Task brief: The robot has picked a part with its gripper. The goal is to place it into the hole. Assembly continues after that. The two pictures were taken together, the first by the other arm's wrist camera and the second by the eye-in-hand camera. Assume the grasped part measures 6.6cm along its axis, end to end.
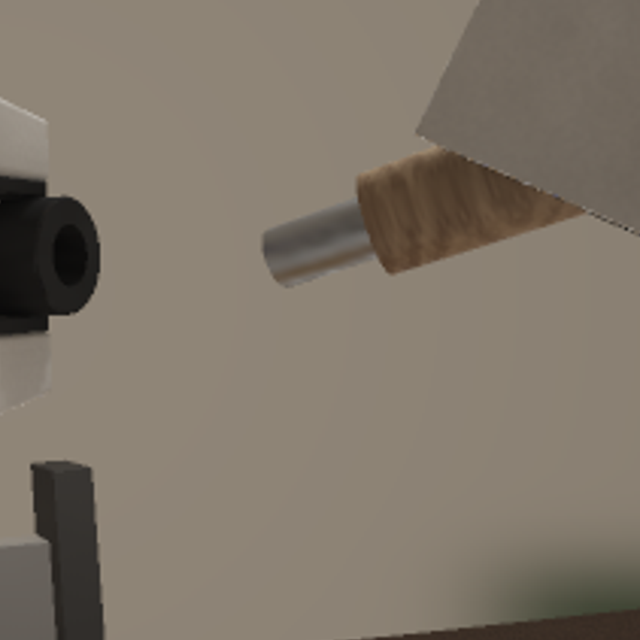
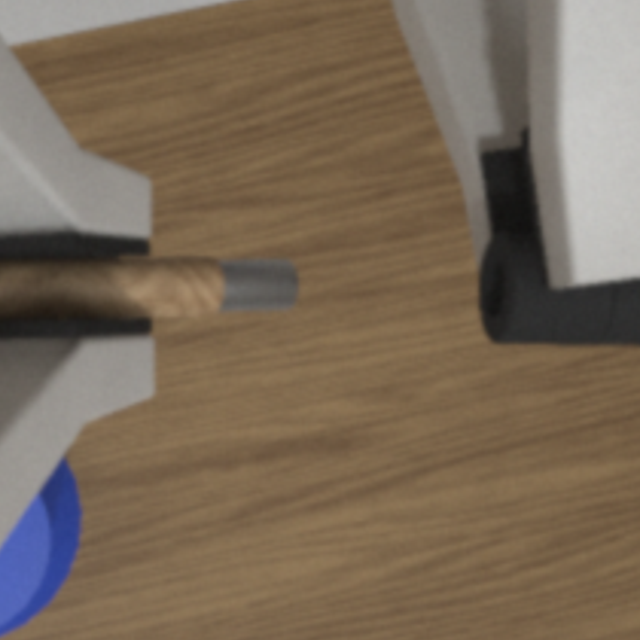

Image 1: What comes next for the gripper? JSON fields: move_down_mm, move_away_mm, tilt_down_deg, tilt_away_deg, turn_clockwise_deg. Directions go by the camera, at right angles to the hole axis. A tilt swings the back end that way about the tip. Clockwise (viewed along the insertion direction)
{"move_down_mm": -1.4, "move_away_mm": 0.1, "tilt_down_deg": 17, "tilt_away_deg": -4, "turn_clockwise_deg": 0}
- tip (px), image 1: [275, 259]
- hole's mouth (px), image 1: [70, 255]
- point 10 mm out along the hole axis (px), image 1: [134, 252]
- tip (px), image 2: [287, 284]
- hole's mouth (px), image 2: [494, 288]
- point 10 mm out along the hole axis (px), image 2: [424, 286]
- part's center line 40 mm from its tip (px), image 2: [21, 289]
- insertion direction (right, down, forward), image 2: [1.00, 0.02, -0.03]
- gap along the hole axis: 29.5 mm
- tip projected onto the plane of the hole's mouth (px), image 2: [491, 288]
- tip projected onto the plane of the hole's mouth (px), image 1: [70, 265]
